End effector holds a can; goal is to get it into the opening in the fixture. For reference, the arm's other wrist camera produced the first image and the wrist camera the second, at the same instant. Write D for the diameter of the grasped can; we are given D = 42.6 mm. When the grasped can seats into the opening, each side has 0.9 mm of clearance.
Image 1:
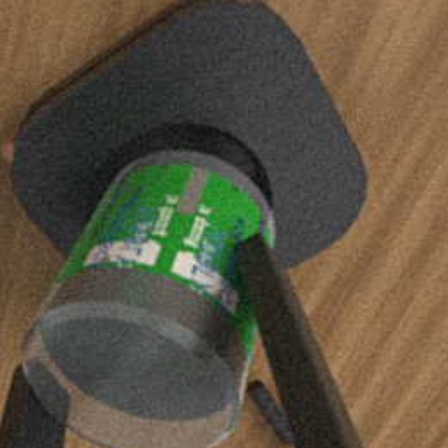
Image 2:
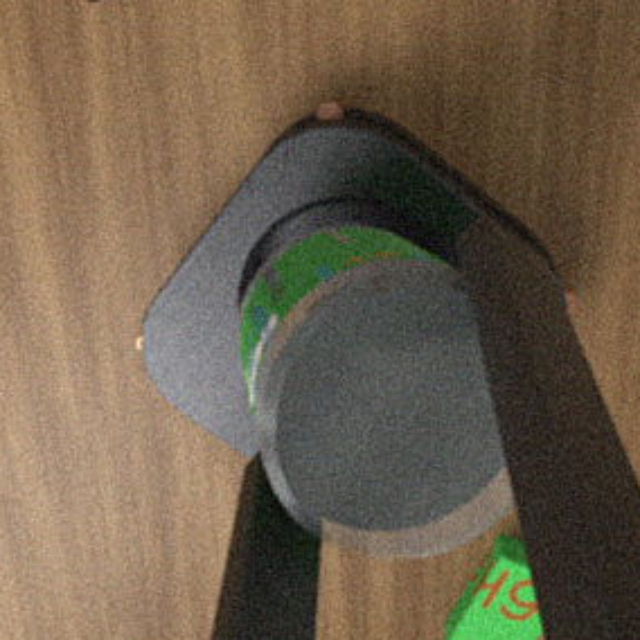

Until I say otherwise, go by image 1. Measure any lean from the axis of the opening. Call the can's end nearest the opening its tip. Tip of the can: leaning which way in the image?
Right
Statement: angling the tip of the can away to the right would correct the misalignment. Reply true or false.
false
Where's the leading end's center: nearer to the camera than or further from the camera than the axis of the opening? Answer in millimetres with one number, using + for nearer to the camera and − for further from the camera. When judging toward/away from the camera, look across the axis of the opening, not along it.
0.6
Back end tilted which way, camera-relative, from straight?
Away from the camera.
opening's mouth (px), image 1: [179, 212]
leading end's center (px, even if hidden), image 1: [188, 221]
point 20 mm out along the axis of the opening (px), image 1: [189, 253]
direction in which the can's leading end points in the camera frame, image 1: [0.28, -0.60, 0.75]
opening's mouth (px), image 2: [352, 307]
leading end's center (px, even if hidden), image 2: [344, 328]
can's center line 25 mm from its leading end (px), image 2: [369, 362]
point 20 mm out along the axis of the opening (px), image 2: [342, 353]
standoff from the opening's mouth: 7.0 mm
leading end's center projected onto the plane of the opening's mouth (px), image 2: [347, 313]
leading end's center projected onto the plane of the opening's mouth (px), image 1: [185, 208]
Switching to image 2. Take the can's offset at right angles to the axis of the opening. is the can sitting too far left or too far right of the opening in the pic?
too far left
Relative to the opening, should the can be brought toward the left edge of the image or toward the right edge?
It should be brought toward the right edge.
